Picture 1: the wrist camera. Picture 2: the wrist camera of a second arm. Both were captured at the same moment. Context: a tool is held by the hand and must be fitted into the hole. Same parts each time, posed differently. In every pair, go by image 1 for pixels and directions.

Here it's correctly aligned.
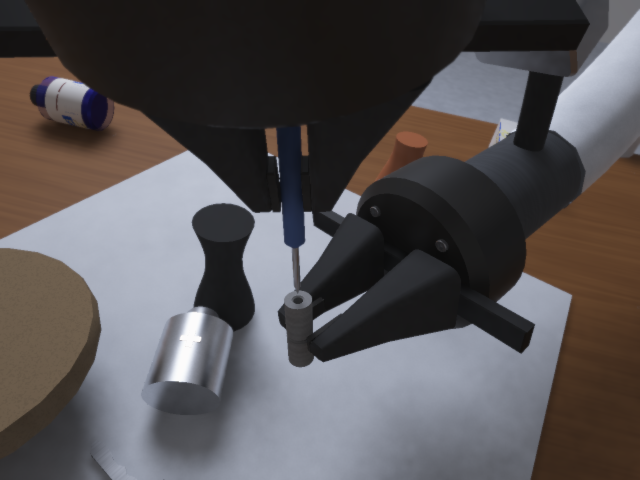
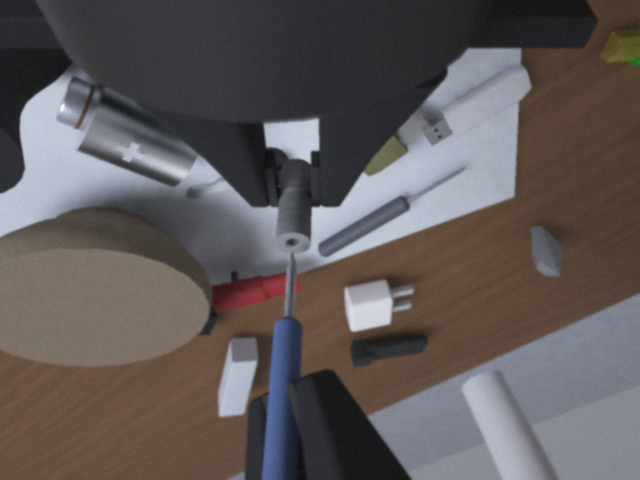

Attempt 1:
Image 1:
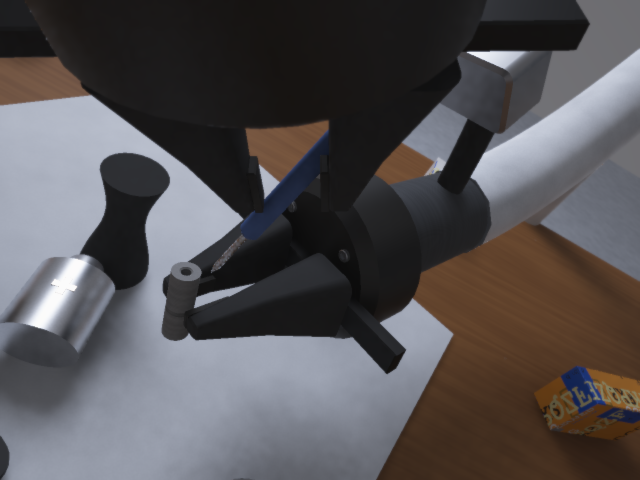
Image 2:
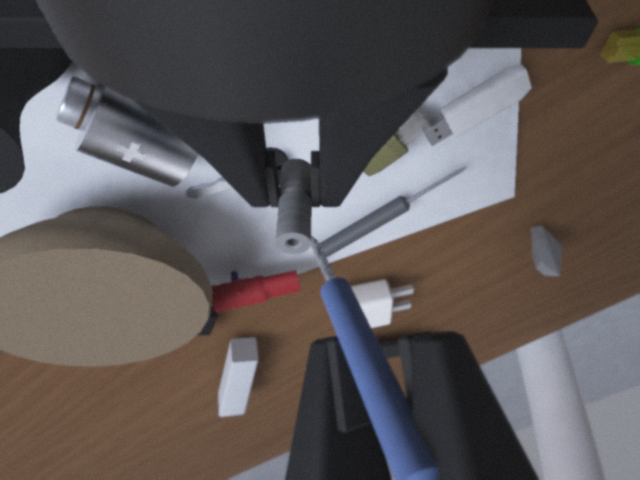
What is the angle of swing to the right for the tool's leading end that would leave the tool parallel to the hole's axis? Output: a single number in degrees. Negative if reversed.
23

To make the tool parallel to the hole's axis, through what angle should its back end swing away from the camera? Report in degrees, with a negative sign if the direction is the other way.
3

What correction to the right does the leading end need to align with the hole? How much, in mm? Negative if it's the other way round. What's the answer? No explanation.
-7.7

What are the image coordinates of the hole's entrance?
(186,271)

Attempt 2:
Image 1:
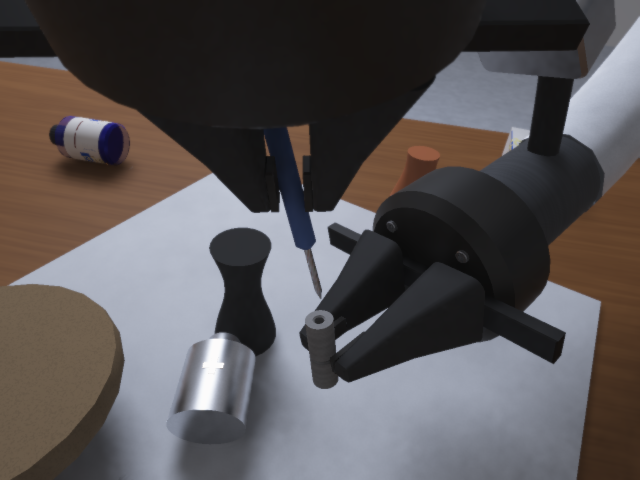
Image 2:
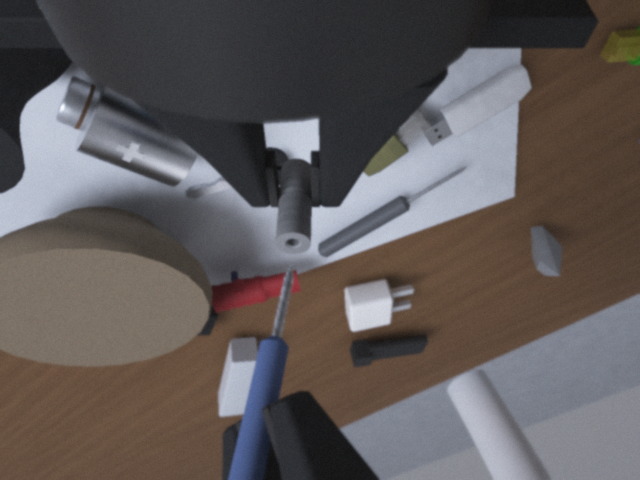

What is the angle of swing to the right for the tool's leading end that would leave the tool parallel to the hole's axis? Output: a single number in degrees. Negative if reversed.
-8

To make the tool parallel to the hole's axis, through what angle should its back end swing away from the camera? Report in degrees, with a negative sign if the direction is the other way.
-4

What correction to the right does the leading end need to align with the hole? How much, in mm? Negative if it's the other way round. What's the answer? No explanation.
-1.3

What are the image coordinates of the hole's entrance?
(319,319)
